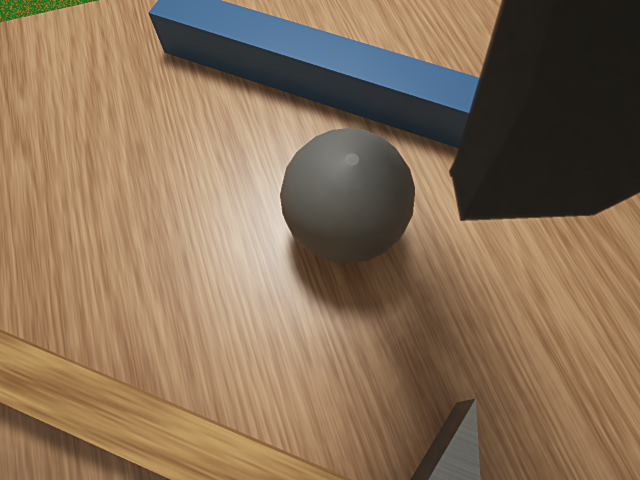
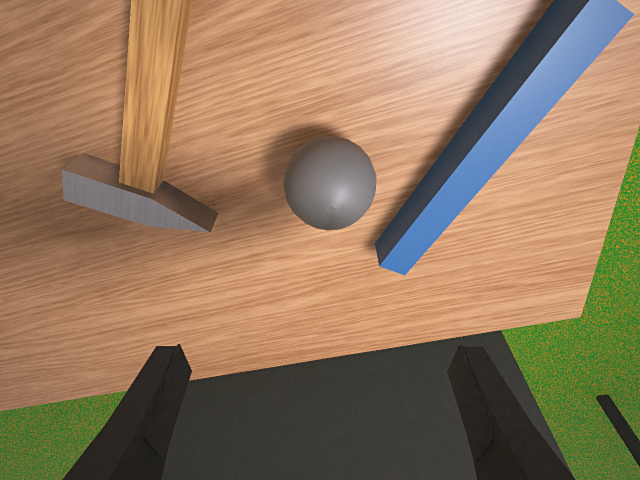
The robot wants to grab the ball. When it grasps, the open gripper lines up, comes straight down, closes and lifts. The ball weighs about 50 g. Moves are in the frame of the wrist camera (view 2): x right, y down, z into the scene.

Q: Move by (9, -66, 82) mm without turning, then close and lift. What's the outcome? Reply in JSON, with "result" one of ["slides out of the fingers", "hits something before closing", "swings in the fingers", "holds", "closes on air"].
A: {"result": "holds"}

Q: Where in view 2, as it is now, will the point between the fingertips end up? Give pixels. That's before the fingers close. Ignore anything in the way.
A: (334, 202)
